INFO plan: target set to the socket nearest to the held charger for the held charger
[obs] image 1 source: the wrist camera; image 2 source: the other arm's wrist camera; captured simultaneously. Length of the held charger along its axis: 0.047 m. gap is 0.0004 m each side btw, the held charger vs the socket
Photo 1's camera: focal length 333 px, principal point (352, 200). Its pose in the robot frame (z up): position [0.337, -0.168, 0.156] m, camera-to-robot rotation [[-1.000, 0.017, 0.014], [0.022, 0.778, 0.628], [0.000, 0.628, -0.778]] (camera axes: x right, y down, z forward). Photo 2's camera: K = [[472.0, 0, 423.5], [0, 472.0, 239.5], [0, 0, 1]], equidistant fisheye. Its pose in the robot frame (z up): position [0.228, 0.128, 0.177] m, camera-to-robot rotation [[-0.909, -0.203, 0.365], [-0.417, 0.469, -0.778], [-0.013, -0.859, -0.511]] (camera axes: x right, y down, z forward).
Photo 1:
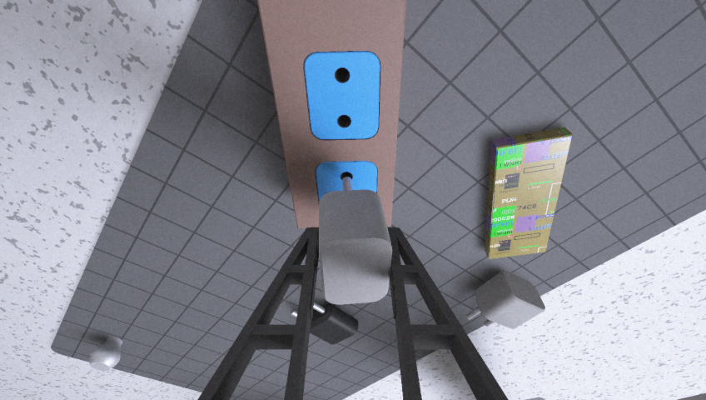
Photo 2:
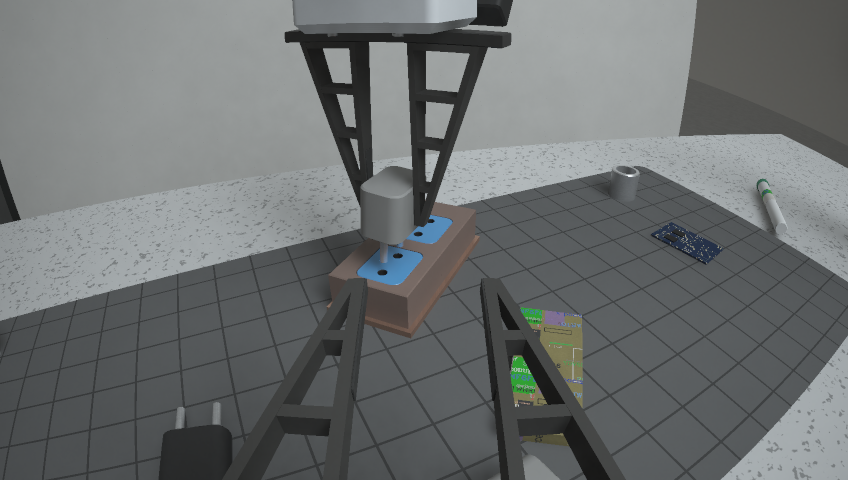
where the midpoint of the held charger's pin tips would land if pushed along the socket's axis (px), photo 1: (347, 189)
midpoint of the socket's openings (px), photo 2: (390, 264)
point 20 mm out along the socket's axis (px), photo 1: (346, 220)
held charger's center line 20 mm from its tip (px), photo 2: (392, 223)
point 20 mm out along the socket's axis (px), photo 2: (388, 234)
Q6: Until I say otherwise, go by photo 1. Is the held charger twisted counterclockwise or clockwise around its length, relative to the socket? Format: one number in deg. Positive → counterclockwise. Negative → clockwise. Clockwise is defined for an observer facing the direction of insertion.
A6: -1
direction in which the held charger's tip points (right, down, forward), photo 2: [-0.06, 0.84, 0.54]
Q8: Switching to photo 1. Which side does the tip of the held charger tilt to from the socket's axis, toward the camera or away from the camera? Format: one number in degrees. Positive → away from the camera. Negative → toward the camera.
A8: 0
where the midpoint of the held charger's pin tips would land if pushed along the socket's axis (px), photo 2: (392, 262)
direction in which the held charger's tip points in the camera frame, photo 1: [-0.08, -0.62, 0.78]
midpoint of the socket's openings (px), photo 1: (347, 192)
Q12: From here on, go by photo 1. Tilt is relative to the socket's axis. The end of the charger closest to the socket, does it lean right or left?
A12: It leans left.
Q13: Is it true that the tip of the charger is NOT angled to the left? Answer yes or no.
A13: no
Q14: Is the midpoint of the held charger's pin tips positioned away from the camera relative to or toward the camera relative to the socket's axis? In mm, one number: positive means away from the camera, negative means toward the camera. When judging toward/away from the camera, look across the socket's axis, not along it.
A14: -2.3
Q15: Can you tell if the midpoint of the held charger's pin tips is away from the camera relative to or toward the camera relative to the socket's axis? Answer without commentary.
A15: toward
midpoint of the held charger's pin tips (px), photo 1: (347, 196)
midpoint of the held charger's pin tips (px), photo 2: (391, 253)
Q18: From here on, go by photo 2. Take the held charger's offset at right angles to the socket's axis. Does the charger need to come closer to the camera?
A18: Yes.
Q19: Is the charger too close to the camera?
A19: No.
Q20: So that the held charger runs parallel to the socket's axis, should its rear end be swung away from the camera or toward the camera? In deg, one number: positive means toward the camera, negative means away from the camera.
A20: -2
